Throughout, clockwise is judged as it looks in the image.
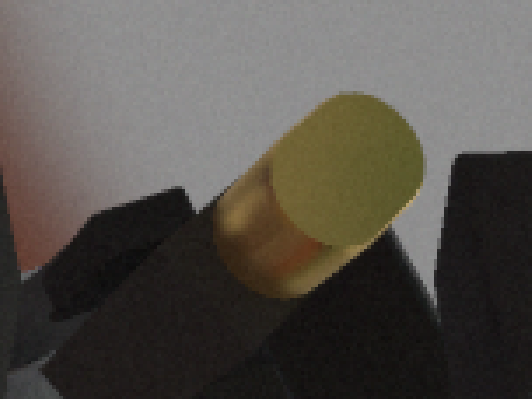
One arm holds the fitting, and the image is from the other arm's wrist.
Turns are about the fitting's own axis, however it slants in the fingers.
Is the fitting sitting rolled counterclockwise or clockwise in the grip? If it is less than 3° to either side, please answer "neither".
counterclockwise
